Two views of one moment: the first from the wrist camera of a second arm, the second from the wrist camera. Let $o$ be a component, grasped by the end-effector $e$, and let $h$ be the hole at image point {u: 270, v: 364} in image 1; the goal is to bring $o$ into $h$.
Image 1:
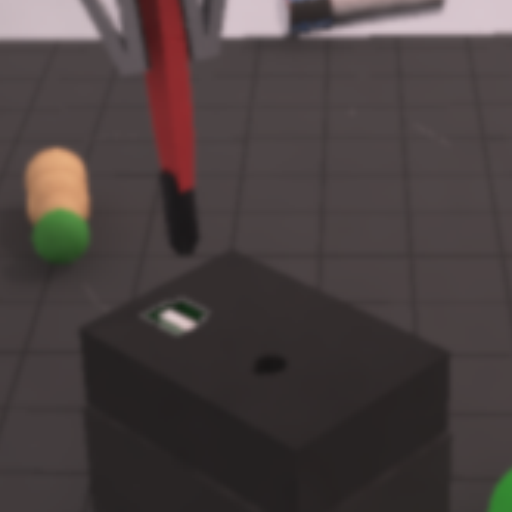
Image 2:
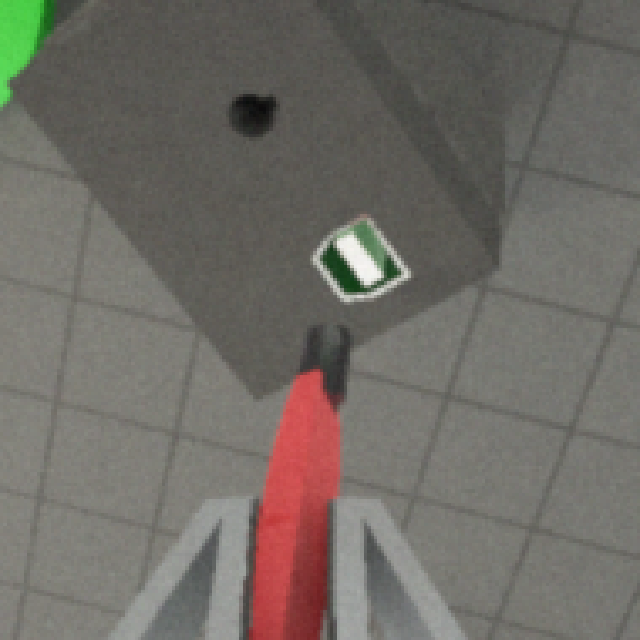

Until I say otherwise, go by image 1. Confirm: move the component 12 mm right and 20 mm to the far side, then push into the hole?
No. That move goes the wrong way. Tilt the component's rear end 3° right, pivoting on its tip. Roll it 11° counterclockwise, as seen from its rear end. Shift the component 12 mm right and 20 mm to the near side. Then push it straight in.
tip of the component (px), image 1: (187, 253)
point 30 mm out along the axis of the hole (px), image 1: (265, 191)
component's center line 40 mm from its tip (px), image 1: (160, 19)
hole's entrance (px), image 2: (251, 116)
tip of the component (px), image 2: (326, 330)
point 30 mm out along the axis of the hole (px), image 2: (196, 225)
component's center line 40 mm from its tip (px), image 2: (292, 568)
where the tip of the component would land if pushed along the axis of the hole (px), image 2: (335, 294)
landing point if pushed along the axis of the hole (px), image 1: (189, 300)
